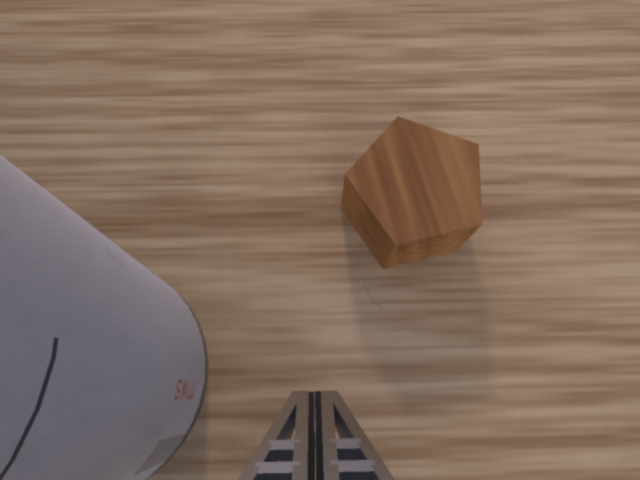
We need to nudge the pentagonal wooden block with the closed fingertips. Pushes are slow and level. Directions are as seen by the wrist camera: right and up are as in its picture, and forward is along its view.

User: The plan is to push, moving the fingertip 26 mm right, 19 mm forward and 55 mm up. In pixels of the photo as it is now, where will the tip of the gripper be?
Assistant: [398, 199]

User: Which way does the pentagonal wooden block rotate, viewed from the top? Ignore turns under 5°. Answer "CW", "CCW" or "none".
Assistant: none

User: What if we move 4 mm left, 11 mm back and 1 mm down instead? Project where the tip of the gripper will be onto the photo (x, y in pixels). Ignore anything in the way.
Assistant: [299, 417]
